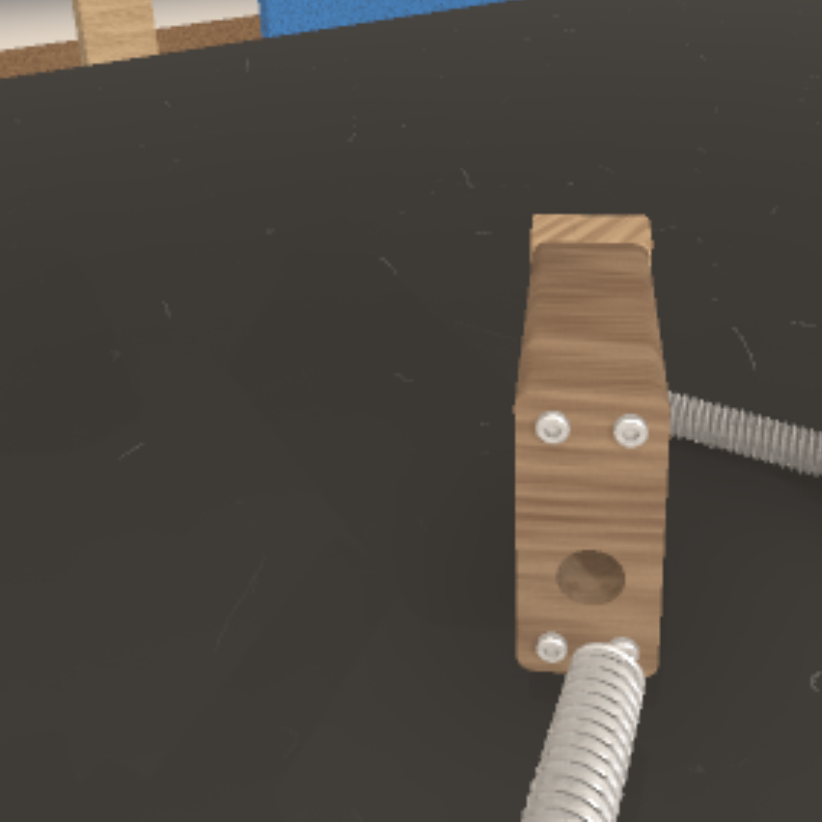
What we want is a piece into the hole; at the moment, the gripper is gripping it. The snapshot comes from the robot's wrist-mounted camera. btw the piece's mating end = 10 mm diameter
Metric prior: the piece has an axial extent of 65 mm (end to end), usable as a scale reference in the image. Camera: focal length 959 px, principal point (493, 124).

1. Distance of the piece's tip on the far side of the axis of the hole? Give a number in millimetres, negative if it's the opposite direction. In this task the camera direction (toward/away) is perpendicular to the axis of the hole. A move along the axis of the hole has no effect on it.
-3.6

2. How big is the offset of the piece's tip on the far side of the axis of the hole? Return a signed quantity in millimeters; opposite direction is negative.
-3.6

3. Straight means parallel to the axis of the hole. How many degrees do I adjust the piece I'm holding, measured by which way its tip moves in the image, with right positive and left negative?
-13°

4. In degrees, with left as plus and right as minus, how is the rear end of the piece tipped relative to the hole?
+13°

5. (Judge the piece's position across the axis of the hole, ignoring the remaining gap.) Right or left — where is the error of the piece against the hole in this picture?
Right

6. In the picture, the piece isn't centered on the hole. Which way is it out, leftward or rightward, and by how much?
Rightward, 2.2 mm

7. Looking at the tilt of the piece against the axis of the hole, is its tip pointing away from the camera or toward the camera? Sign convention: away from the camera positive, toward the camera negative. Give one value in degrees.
2
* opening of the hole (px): (590, 578)
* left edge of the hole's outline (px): (556, 576)
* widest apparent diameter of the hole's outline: 69 px
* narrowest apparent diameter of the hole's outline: 55 px
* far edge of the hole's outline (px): (591, 605)
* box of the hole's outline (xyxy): [556, 550, 625, 605]
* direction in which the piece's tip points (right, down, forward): [0.32, -0.27, 0.91]
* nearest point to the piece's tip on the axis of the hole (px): (591, 693)
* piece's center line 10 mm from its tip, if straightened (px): (609, 744)
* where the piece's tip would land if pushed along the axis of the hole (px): (605, 558)
